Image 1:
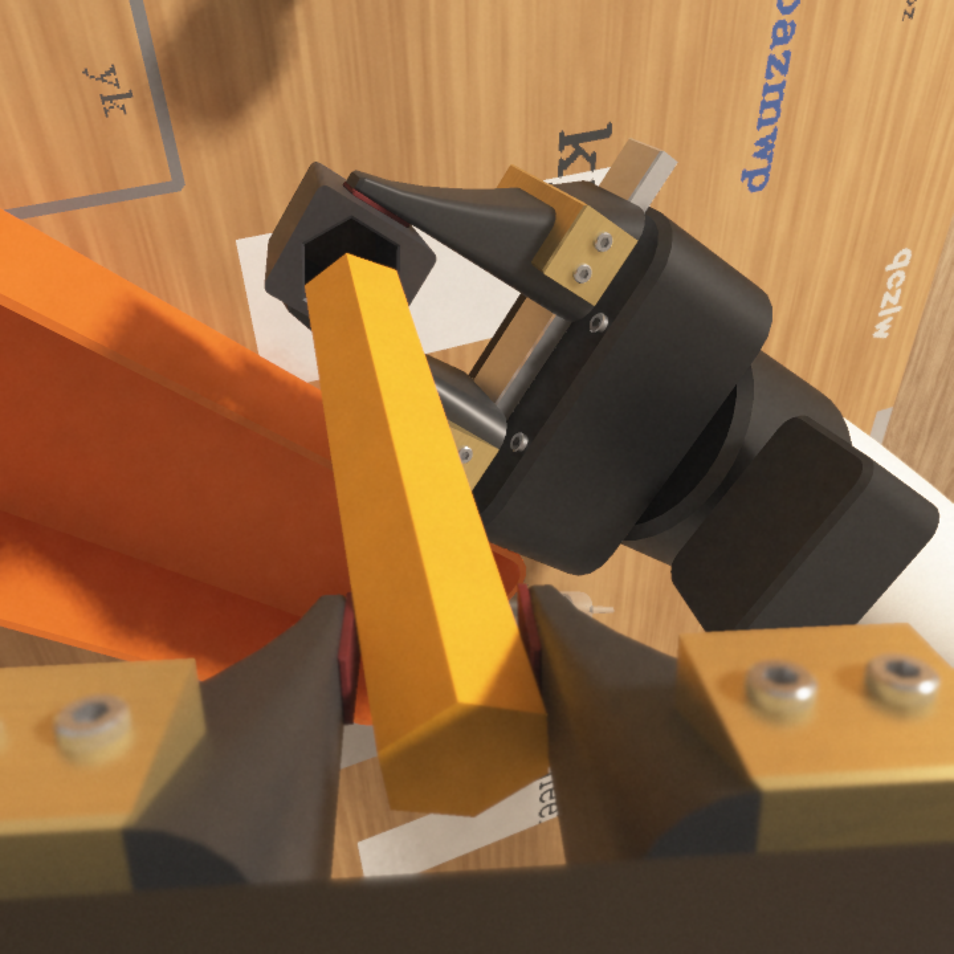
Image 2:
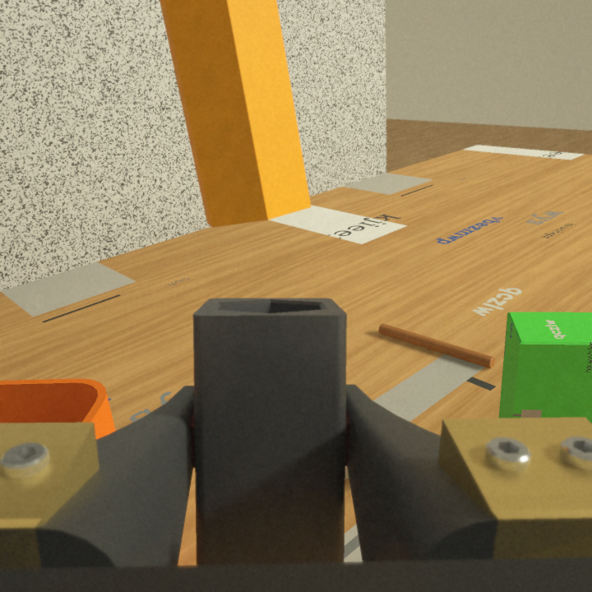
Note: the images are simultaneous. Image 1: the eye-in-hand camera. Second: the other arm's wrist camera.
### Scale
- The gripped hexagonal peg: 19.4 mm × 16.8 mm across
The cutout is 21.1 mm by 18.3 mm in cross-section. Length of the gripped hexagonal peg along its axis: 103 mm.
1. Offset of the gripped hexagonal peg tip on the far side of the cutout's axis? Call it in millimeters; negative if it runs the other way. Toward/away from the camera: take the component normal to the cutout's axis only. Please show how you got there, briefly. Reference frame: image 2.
Leading end at (257, 215), cutout at (270, 305)
Gap along the axis ≈ 15.8 mm
Pushed straight in, it lands at (257, 306)
Its miss has a component of 0.5 px towards the camera
Scale that way ≈ 0.63 px/mm
Offset = 0.5 / 0.63 = 0.8 mm
=> -0.8
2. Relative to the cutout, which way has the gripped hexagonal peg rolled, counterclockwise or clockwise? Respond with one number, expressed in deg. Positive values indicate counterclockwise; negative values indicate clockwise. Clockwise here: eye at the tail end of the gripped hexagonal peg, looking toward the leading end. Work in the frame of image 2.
10
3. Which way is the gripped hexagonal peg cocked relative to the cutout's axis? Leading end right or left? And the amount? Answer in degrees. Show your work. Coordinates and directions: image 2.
Leading end at (257, 215)
30 mm back along its center line: (222, 29)
If it were straight, that would be at (256, 34)
The difference has a component of 33.7 px left
At about 6.13 px/mm, that's 33.7 / 6.13 = 5.5 mm
Its tail end leans asin(5.5 / 30) = 11° that way, so its leading end points right
=> 11° right
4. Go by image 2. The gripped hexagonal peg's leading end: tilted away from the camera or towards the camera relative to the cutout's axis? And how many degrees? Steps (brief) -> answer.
If it were straight, the gripped hexagonal peg would be seen about 92° from end-on
It's seen about 84° from end-on
Its tail end leans 92 - 84 = 8° towards the camera, so its leading end points away from the camera
=> 8° away
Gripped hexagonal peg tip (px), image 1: (354, 301)
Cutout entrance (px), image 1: (351, 272)
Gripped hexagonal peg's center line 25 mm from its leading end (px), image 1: (371, 370)
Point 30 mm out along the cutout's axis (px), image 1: (362, 306)
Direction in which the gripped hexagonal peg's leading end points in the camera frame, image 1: [-0.21, -0.59, 0.78]
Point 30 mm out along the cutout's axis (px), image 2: (270, 132)
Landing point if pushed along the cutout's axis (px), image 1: (349, 284)
